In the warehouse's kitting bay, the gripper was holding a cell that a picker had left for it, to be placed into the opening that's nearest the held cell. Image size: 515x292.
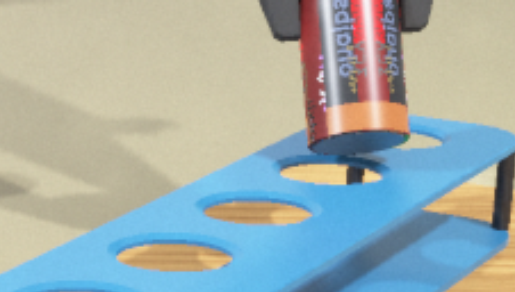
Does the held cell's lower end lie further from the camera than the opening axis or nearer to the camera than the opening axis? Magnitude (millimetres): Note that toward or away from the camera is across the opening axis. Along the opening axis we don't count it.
Unclear from this view: somewhere between 4.0 mm nearer and 6.0 mm further. A closer look or another angle would help.

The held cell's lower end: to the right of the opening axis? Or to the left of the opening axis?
Right

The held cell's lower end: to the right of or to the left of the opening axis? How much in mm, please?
Right, 6.7 mm

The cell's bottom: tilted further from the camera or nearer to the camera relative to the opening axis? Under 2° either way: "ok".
Nearer

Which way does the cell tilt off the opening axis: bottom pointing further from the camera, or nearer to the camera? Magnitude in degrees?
Nearer, 27°
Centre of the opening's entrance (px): (330,168)
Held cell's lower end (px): (358,143)
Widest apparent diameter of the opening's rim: 104 px
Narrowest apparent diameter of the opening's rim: 26 px
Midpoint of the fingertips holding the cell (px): (351,34)
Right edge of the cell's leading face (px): (410,138)
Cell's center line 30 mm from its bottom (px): (349,28)
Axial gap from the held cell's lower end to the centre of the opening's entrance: 5.9 mm
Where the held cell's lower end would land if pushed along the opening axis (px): (357,166)
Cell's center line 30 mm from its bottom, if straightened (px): (367,24)
